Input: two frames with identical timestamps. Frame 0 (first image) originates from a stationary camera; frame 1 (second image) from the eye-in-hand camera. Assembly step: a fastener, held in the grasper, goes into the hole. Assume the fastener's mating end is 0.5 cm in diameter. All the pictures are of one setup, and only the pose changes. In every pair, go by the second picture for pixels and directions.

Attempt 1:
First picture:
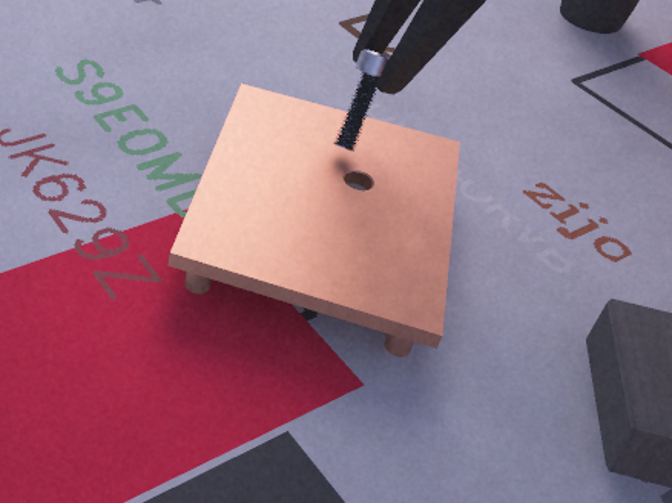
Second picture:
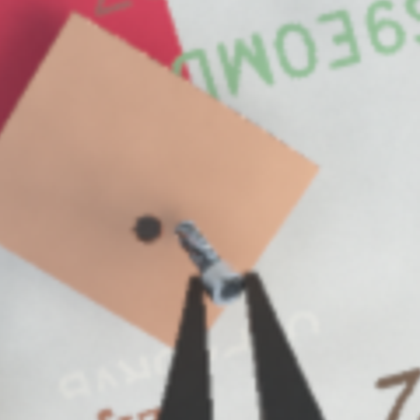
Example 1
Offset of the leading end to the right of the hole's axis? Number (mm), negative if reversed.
8
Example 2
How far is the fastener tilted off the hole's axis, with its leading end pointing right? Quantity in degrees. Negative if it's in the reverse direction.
-24
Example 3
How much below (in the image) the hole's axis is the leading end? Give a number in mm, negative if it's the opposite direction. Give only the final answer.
-1
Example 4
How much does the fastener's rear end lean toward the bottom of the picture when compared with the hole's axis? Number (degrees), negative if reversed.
21
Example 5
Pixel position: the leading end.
(183, 229)
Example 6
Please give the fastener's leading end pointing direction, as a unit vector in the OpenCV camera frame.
[-0.36, -0.64, 0.68]

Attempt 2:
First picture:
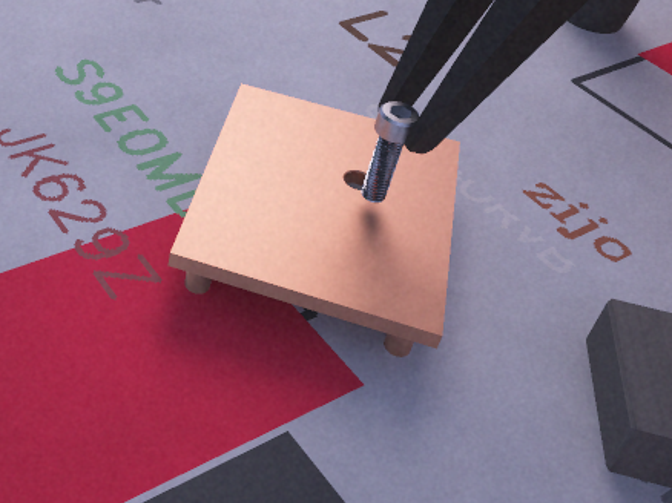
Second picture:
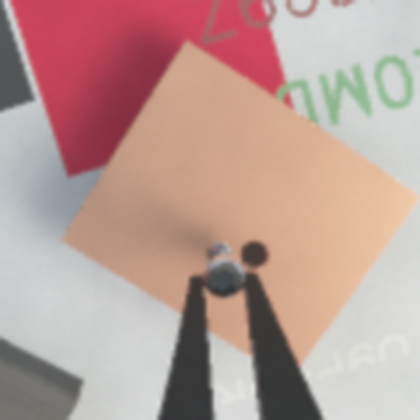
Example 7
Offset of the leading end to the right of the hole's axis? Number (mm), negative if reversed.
-7
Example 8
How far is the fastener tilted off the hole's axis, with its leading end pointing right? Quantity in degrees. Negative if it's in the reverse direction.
0
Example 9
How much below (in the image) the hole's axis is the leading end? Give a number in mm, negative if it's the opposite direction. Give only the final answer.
-1
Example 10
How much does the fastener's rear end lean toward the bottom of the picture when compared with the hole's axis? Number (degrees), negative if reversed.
0
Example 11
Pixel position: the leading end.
(219, 253)
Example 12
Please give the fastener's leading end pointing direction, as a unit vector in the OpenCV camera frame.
[0.06, -0.33, 0.94]

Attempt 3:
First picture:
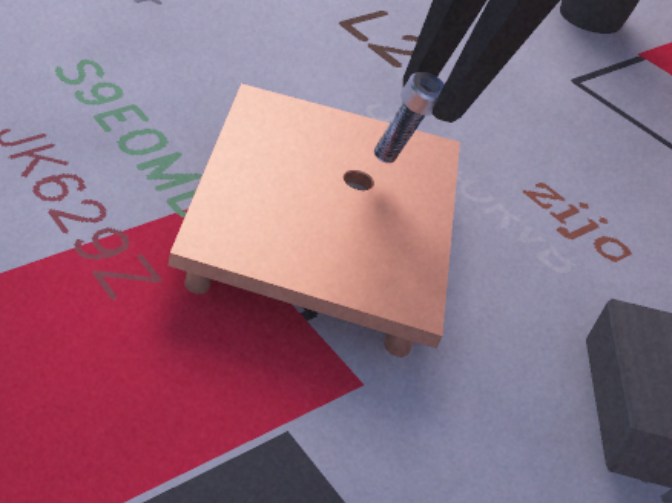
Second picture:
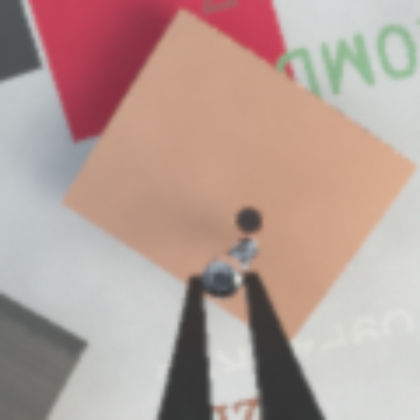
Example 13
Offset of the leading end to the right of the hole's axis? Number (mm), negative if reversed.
0
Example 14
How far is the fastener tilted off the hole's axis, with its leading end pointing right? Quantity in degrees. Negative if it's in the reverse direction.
11
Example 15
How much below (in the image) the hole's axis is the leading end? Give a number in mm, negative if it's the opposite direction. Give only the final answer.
4
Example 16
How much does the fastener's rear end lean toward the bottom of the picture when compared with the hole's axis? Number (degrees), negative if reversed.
5
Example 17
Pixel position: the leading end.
(247, 247)
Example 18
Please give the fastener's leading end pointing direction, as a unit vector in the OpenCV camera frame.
[0.37, -0.39, 0.84]

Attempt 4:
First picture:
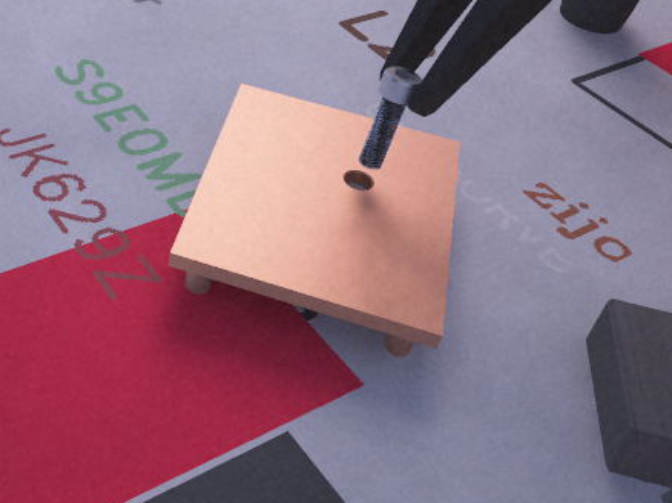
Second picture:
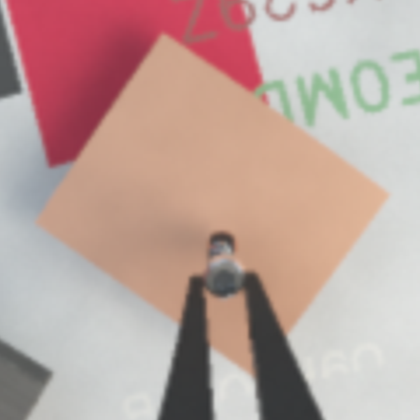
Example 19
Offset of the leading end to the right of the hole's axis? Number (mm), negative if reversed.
0
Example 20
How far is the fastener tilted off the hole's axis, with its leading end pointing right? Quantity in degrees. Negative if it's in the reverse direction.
-4
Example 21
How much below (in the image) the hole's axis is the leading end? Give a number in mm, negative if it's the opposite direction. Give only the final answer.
1
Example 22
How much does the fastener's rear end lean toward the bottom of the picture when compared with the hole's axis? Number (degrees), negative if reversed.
8
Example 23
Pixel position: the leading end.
(219, 253)
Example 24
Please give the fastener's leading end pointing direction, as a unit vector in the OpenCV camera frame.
[0.06, -0.33, 0.94]

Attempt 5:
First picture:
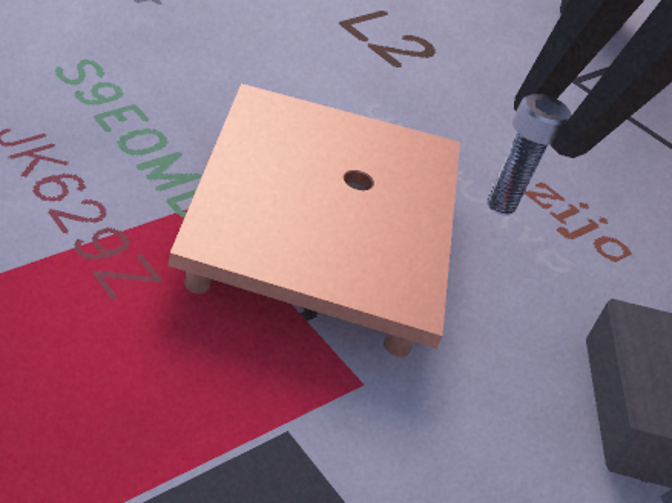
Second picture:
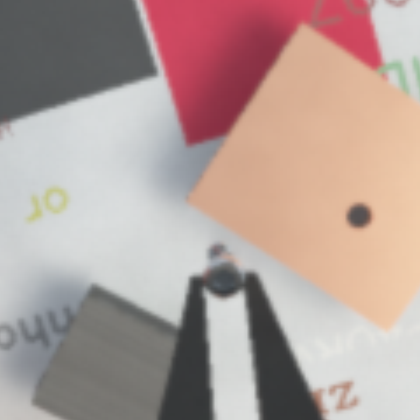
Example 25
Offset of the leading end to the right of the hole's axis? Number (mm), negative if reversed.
-34
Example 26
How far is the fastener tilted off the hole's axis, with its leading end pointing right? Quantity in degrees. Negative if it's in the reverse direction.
0
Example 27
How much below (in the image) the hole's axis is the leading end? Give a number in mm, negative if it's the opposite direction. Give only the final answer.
4
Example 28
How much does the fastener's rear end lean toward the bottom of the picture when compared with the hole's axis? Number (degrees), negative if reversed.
1
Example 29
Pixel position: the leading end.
(219, 253)
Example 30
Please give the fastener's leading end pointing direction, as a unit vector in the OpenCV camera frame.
[0.06, -0.33, 0.94]
